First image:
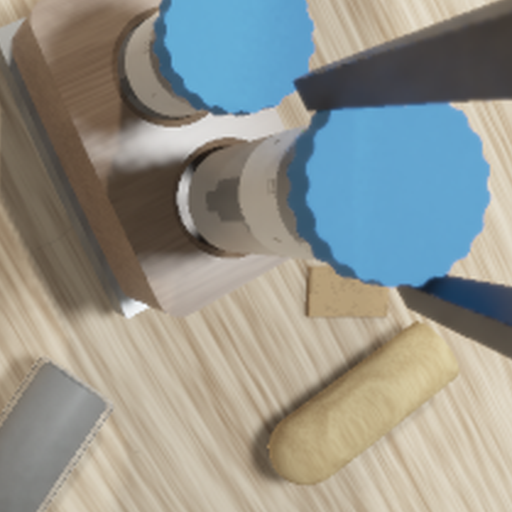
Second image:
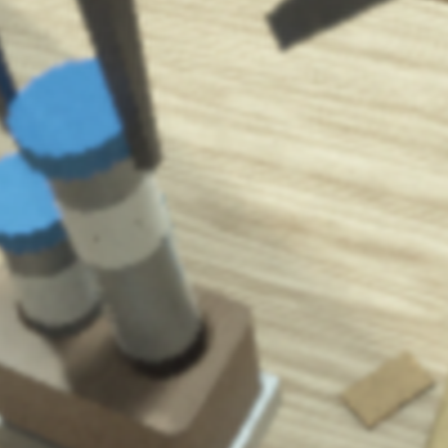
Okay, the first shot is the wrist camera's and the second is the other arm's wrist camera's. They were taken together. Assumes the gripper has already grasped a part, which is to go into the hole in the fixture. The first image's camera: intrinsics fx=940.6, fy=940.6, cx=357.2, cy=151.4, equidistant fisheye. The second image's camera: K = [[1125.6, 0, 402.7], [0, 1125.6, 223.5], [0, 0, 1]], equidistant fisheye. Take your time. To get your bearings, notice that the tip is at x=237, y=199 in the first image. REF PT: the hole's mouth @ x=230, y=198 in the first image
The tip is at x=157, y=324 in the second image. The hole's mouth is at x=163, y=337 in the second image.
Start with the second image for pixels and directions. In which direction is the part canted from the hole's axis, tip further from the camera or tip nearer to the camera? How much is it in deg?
0 degrees

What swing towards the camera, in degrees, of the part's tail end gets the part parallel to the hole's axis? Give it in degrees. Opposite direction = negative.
0

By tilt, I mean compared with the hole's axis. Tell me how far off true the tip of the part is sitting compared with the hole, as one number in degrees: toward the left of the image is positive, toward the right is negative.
-4°

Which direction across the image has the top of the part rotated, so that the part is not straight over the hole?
Left
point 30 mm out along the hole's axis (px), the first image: x=275, y=197
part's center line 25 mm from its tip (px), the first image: x=269, y=196
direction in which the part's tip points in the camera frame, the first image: [-0.40, 0.07, 0.91]
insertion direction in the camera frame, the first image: [-0.46, 0.05, 0.89]
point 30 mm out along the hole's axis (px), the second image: x=147, y=276
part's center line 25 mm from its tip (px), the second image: x=137, y=274
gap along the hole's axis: 7.8 mm
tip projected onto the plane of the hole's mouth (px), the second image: x=162, y=339
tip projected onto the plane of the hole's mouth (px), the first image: x=227, y=199

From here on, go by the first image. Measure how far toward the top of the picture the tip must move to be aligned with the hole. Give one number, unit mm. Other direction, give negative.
0.4

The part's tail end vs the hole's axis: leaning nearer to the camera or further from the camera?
nearer
